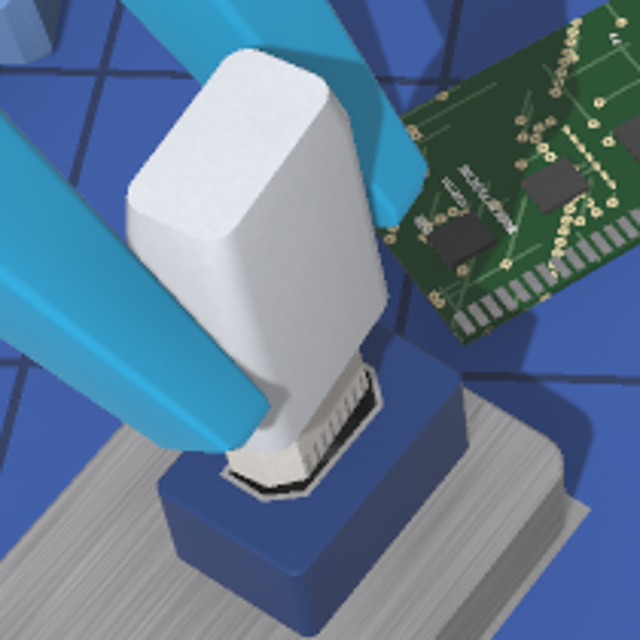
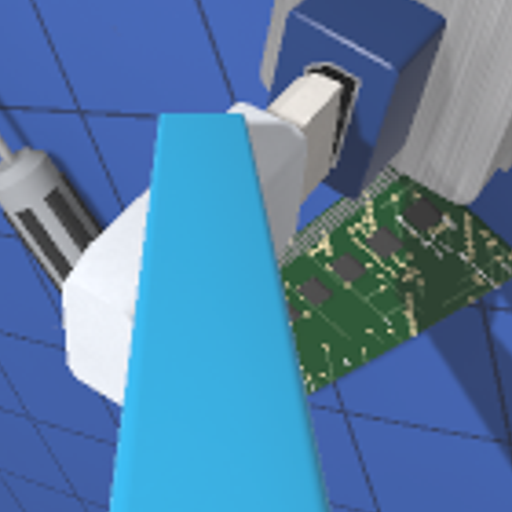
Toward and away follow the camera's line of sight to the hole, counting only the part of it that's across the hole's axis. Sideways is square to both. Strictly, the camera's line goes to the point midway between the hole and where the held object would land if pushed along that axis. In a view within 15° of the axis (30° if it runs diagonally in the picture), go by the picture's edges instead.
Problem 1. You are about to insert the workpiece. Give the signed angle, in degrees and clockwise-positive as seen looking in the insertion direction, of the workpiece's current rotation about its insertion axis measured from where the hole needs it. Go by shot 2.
-6°

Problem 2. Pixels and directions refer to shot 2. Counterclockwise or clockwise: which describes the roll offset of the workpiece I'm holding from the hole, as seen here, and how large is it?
Counterclockwise, 6°.

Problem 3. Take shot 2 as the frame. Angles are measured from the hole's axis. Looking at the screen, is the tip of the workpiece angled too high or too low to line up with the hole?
Too high

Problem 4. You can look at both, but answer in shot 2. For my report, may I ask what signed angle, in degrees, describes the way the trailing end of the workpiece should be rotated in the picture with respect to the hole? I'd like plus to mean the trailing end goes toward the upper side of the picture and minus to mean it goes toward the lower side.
+2°

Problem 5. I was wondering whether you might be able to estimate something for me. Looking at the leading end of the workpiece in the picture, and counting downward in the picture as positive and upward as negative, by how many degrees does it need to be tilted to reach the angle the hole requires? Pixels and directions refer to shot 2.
+2°

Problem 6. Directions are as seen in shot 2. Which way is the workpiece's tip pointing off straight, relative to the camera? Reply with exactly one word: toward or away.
away

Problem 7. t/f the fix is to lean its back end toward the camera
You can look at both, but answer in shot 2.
false

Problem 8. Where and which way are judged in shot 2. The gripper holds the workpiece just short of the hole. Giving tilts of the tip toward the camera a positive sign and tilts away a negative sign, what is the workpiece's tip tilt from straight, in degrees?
-2°
